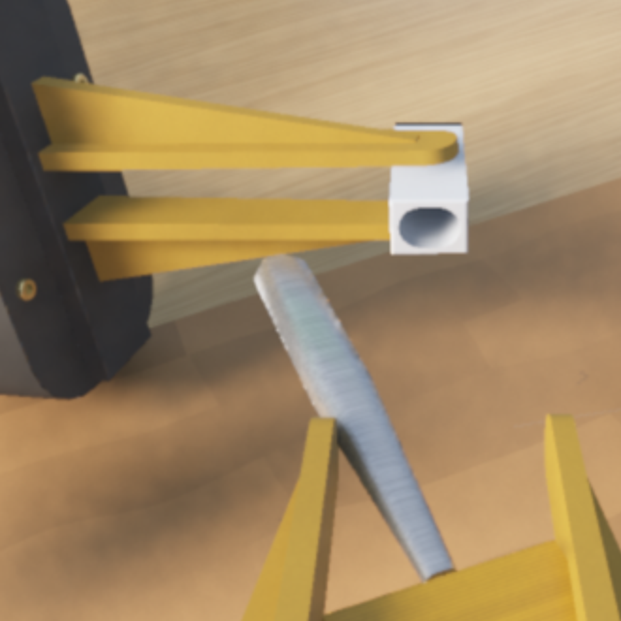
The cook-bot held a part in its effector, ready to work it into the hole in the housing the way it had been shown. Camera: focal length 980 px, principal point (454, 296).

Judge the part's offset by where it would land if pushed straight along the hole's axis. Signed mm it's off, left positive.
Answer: 27.2 mm
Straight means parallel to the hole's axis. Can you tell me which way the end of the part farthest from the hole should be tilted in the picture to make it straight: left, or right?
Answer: Left
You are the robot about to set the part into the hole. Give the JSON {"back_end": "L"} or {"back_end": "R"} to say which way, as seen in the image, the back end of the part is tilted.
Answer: {"back_end": "R"}
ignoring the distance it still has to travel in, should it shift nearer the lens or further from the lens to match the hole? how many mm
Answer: nearer the lens, 6.8 mm
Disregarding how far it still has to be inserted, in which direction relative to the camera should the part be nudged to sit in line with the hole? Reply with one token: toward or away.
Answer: toward
